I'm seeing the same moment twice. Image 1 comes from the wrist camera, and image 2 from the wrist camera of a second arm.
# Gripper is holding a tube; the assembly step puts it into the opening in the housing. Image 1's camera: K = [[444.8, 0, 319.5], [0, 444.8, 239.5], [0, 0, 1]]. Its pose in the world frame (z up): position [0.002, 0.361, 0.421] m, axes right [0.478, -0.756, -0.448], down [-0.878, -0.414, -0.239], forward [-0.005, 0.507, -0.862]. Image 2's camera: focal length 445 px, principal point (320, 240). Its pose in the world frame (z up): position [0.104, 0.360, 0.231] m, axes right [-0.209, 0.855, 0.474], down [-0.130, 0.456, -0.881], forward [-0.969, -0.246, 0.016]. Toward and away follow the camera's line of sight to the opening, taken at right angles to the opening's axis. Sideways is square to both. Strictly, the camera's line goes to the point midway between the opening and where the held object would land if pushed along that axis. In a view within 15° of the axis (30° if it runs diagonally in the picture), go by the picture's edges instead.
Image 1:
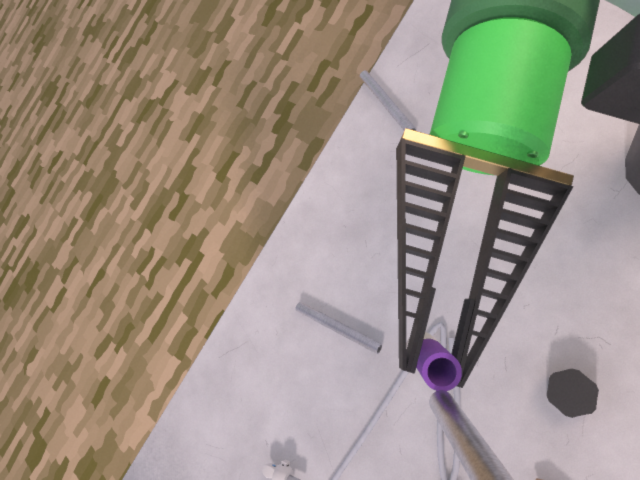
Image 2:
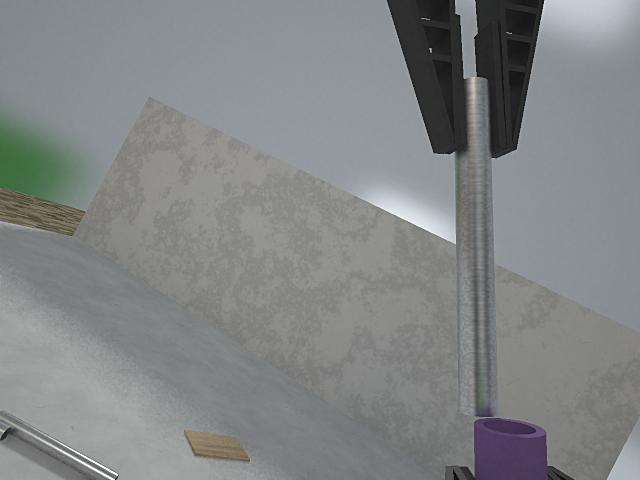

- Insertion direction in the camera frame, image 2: [-0.03, 0.99, -0.13]
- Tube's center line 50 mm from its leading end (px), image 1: (475, 455)
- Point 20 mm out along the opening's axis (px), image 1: (453, 385)
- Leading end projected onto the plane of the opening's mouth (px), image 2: (478, 413)
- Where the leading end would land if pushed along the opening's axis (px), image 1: (441, 402)
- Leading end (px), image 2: (478, 412)
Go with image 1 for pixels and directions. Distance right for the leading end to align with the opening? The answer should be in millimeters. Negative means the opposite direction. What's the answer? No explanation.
0.3
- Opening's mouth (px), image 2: (509, 427)
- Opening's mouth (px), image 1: (441, 372)
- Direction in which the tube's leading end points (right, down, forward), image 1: [0.05, 0.02, 1.00]
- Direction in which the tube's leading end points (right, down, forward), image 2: [-0.02, 0.99, -0.13]
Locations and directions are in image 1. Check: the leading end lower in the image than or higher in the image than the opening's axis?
Lower
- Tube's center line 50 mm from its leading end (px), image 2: (474, 240)
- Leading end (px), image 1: (441, 402)
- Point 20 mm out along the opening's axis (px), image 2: (507, 348)
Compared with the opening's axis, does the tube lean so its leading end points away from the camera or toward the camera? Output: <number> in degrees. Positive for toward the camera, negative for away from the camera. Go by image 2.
0.2
